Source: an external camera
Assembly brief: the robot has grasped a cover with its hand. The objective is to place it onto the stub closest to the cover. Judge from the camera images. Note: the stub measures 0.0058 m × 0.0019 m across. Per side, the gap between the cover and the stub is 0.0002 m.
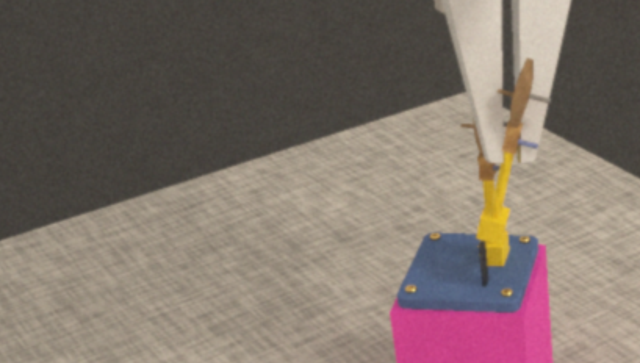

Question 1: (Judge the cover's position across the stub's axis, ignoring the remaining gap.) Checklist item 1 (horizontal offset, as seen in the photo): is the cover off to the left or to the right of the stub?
Right

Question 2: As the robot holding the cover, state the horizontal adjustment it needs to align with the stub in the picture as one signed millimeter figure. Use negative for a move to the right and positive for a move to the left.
+4 mm

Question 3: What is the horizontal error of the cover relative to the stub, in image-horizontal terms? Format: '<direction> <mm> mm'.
right 4 mm

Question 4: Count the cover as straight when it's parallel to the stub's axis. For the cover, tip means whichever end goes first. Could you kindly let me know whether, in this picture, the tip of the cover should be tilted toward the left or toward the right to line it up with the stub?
The tip should be tilted toward the right.

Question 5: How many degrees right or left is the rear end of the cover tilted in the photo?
15° right.

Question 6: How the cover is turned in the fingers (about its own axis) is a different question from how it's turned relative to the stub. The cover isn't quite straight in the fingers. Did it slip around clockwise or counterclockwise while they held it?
It slipped around clockwise, 22 degrees.
